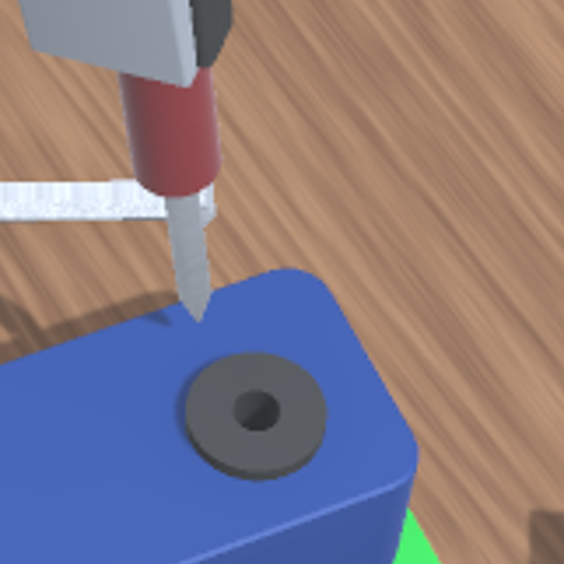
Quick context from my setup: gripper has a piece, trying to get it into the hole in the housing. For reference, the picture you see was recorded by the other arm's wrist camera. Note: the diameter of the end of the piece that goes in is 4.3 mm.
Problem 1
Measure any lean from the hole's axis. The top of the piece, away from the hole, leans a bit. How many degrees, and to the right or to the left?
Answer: 7° to the left
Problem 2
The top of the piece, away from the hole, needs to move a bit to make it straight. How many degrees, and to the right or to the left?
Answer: 7° to the right
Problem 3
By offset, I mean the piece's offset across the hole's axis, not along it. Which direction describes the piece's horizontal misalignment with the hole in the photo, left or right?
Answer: Left
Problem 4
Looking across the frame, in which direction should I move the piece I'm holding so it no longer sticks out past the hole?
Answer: To the right.
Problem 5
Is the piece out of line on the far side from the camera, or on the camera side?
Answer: On the far side from the camera, 10.4 mm.
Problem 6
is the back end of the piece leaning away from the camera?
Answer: no
